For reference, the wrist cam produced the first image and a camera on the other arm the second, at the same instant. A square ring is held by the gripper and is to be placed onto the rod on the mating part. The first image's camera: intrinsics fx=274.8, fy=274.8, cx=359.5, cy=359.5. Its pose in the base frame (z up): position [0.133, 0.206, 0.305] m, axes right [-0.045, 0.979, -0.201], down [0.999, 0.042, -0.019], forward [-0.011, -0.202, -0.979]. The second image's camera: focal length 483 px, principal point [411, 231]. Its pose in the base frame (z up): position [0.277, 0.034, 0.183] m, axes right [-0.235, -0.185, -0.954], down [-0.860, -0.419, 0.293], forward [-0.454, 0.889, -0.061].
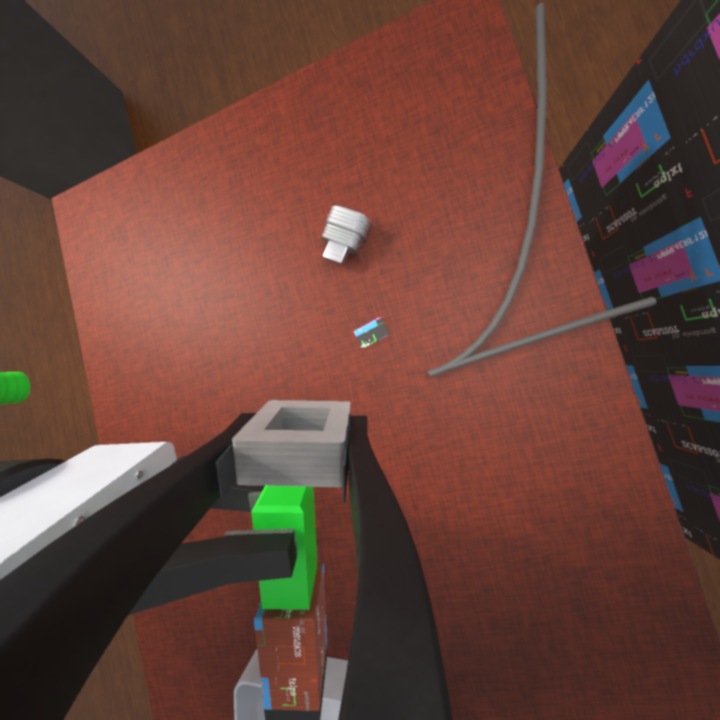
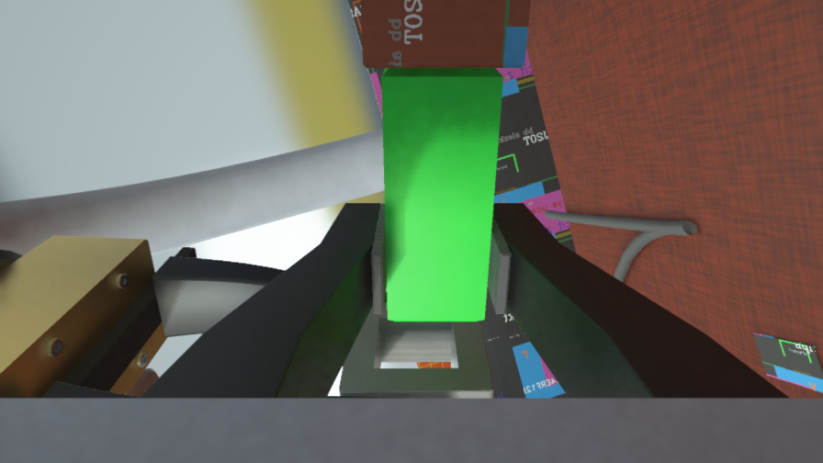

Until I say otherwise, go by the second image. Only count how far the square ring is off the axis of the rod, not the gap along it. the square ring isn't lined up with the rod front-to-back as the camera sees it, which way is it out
back, away from the camera
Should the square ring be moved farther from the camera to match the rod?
No
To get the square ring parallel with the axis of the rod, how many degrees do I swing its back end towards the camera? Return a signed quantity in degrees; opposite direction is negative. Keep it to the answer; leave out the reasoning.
1
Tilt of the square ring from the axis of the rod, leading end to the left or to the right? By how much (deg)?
Left, 1°
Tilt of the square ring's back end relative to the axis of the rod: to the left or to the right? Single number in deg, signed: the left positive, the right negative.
-1
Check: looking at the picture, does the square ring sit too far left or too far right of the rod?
Too far left
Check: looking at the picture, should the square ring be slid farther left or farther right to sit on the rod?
Farther right
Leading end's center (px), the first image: [301, 456]
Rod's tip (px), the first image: [284, 490]
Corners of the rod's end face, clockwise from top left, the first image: [271, 477], [308, 478], [299, 505], [257, 505]
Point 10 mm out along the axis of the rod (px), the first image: [283, 473]
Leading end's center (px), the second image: [415, 341]
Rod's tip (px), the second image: [433, 299]
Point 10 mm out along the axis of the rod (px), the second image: [433, 329]
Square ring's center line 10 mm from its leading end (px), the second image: [416, 365]
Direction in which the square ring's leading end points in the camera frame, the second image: [-0.01, -0.90, -0.44]
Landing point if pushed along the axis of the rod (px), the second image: [416, 278]
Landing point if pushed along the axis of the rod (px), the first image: [304, 497]
